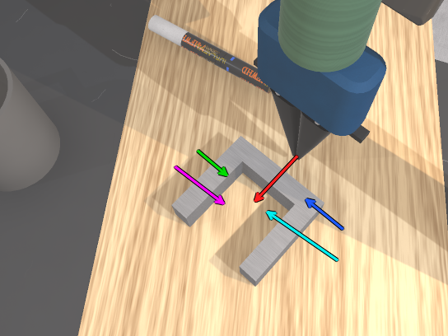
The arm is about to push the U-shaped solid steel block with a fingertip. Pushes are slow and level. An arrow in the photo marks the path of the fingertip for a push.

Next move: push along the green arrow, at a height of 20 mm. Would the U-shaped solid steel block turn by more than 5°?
No.
